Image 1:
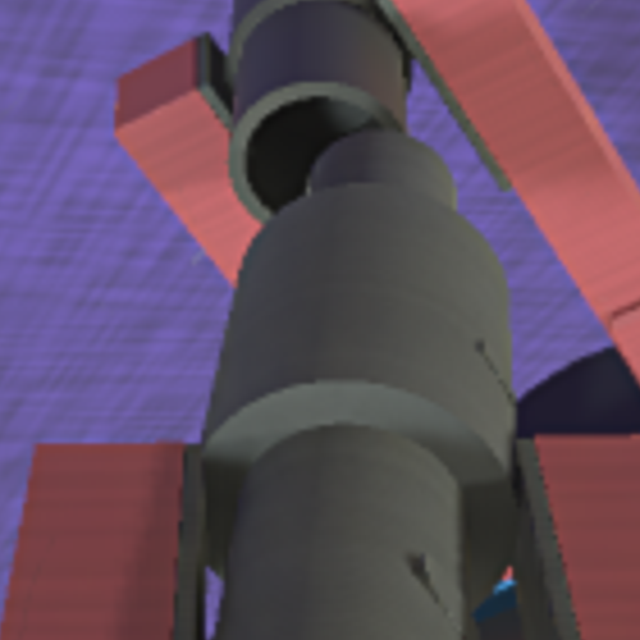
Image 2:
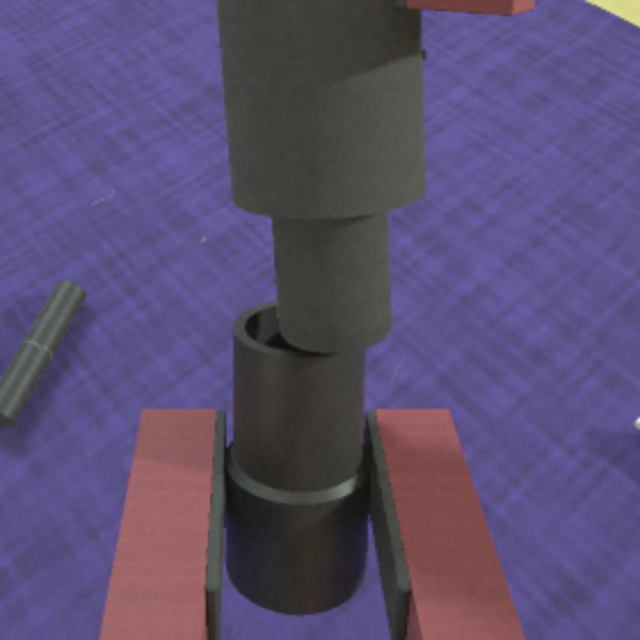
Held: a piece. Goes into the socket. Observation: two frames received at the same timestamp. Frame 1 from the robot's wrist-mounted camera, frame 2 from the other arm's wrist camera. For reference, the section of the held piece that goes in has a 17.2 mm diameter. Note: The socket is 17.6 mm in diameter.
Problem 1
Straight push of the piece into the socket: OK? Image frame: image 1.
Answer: Not yet. Swing the piece's back end 5 degrees right, pivoting on its tip. Move the piece 7 mm left and 3 mm closer to the camera. Then guide it straight in.
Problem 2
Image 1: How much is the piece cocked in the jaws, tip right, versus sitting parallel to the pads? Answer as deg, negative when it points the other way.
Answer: 7
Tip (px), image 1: (382, 191)
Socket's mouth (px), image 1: (319, 163)
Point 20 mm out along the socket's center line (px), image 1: (318, 261)
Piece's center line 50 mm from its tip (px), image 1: (354, 494)
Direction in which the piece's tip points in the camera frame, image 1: [0.11, -0.36, 0.93]
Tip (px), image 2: (335, 330)
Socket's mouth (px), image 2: (299, 326)
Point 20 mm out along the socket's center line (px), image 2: (301, 206)
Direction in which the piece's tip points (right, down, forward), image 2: [0.07, 0.97, 0.22]
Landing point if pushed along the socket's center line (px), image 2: (335, 342)
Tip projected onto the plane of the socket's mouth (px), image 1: (381, 181)
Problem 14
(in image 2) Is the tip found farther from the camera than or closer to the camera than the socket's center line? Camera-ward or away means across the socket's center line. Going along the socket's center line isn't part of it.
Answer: Closer
